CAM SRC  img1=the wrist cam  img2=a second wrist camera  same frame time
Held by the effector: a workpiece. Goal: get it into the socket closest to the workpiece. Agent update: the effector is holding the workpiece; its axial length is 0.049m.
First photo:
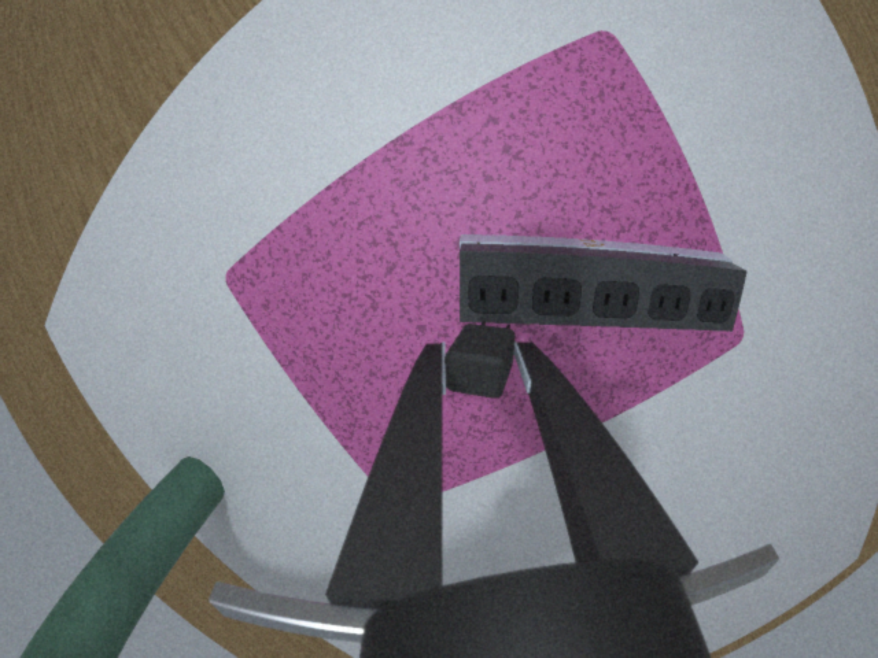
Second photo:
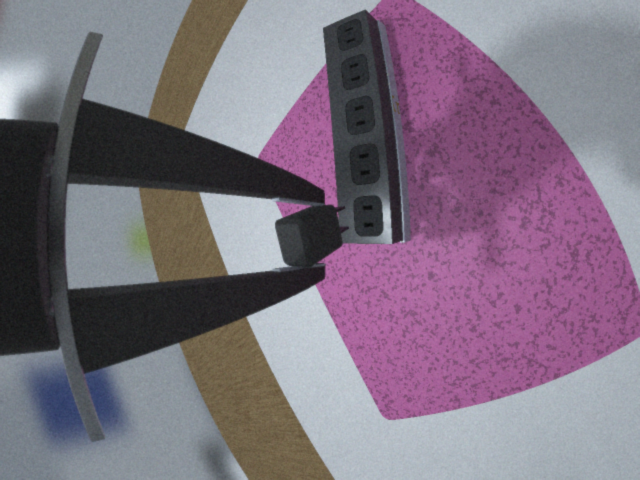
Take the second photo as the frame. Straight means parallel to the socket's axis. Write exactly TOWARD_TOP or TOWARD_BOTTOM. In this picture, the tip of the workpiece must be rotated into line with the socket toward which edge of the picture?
TOWARD_BOTTOM

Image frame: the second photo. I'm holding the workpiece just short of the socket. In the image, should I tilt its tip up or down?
Down

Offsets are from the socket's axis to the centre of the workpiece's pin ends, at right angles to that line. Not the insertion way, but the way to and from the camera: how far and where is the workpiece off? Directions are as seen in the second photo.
3.6 mm too close to the camera
